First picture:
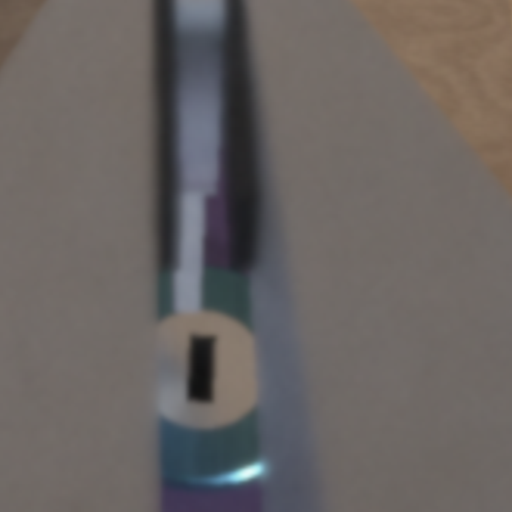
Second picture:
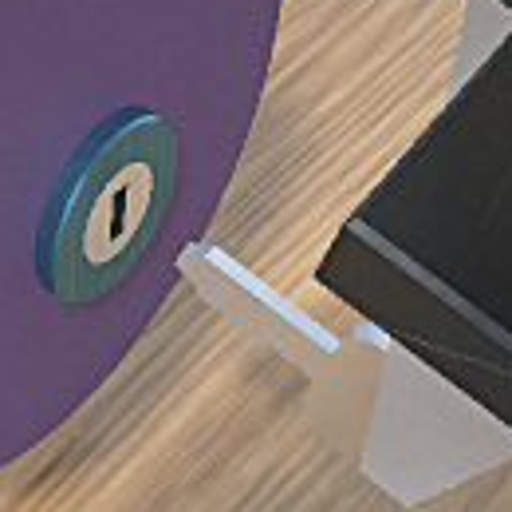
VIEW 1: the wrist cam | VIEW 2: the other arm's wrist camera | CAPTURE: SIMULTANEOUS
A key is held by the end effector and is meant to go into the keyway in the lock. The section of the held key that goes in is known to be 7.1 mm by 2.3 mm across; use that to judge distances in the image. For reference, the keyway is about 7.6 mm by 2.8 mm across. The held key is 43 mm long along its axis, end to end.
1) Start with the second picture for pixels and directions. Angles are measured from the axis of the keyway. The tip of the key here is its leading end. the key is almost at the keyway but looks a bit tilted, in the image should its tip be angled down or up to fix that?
its tip should be angled down.
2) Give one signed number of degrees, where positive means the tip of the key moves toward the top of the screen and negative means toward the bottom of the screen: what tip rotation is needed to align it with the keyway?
-7
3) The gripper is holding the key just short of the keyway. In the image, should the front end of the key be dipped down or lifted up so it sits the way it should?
down
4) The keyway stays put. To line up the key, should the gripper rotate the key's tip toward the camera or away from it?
Rotate the tip 13° away from the camera.
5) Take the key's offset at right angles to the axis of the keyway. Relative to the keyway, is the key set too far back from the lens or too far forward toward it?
Too far back from the lens, 3.7 mm.
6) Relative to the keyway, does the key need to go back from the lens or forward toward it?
Forward toward the lens, 3.7 mm.
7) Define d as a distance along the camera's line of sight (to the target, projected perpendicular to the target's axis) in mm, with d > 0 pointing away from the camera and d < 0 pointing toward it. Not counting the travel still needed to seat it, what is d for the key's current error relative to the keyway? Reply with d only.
3.7
